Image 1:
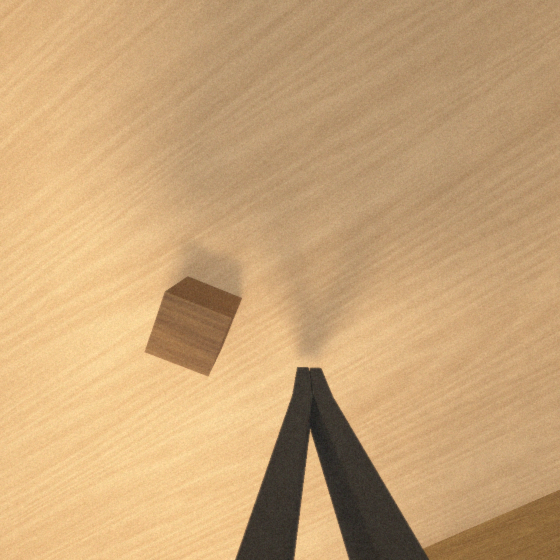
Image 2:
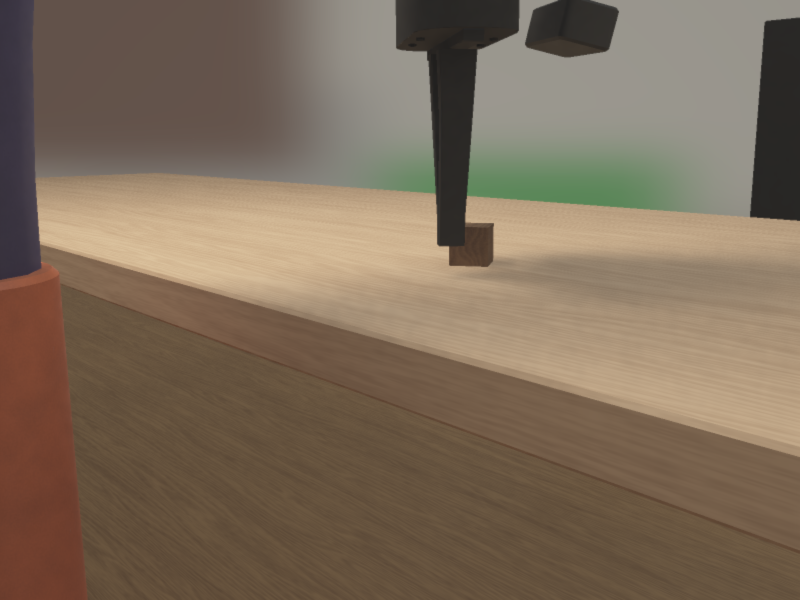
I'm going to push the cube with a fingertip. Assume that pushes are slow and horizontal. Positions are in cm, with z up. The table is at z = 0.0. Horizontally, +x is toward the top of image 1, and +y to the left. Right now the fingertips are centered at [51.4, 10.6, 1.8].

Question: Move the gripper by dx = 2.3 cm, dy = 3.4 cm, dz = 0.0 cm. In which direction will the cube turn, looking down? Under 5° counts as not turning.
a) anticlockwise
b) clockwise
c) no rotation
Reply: a

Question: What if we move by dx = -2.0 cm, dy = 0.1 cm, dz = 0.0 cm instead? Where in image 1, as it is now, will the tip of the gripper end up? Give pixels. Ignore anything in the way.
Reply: [304, 430]

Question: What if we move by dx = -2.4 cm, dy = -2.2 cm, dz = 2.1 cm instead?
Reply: [377, 483]

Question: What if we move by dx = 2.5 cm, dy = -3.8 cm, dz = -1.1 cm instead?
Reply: [403, 314]

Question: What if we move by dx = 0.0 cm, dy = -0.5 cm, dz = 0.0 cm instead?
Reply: [321, 384]
